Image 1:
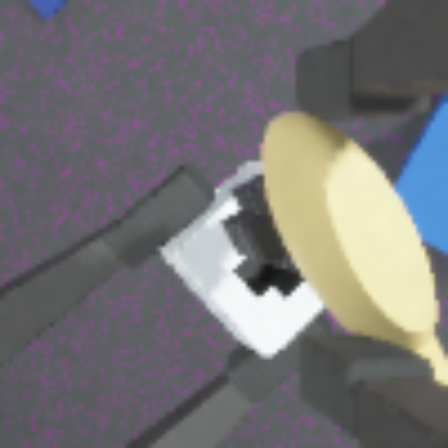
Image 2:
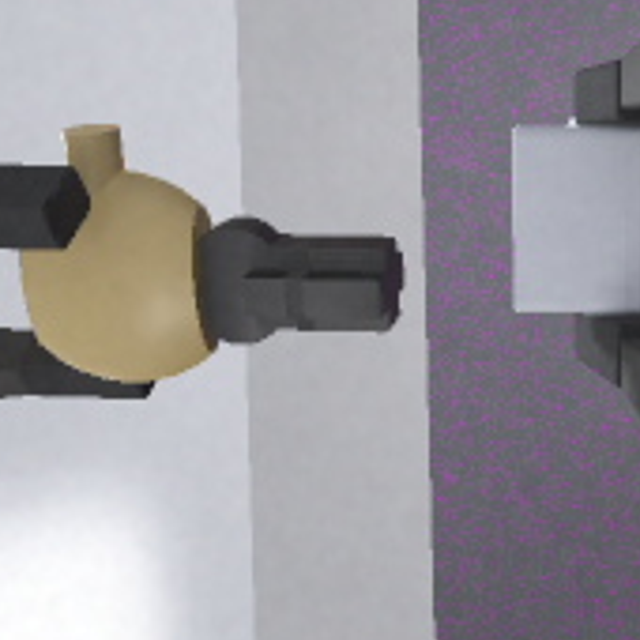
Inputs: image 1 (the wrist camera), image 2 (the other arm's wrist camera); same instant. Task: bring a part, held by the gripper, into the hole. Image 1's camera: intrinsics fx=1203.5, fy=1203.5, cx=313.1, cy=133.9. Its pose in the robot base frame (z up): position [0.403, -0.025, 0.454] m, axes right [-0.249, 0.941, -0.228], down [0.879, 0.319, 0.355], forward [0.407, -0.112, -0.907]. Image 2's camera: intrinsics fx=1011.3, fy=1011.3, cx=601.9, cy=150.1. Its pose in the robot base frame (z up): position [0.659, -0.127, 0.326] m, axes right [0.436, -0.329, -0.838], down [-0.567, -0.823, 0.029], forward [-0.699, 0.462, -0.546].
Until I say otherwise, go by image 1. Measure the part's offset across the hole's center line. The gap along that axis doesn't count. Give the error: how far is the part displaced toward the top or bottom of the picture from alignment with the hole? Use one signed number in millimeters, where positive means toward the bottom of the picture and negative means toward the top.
-9.2 mm
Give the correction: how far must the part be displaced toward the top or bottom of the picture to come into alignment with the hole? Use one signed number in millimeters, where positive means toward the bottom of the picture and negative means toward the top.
+9.2 mm
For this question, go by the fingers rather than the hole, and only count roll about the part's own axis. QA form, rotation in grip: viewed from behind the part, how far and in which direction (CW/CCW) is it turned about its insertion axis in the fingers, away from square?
27° CCW
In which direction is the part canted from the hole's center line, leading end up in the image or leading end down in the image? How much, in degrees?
1° up
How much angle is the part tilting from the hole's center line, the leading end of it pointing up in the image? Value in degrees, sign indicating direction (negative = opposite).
1
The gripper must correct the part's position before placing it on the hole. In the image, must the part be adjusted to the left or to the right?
To the right
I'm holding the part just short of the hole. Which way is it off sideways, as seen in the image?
Left.
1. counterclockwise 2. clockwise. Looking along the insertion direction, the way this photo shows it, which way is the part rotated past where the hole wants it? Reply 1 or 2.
2
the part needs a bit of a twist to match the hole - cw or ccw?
ccw
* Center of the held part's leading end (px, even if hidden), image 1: (263, 217)
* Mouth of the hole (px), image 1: (274, 257)
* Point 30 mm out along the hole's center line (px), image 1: (315, 269)
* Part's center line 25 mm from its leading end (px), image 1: (300, 225)
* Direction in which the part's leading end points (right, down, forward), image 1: [-0.29, 0.02, 0.96]
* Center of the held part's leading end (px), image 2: (393, 284)
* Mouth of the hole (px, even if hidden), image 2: (527, 214)
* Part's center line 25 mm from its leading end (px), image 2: (252, 280)
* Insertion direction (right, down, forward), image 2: [1.00, 0.00, -0.07]
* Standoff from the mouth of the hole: 23.3 mm
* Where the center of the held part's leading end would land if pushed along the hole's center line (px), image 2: (527, 285)
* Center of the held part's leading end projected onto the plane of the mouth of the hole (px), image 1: (235, 213)
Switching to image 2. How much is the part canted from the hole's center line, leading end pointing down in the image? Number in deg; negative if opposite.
1
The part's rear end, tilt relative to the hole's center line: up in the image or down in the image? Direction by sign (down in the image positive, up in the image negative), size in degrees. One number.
-1
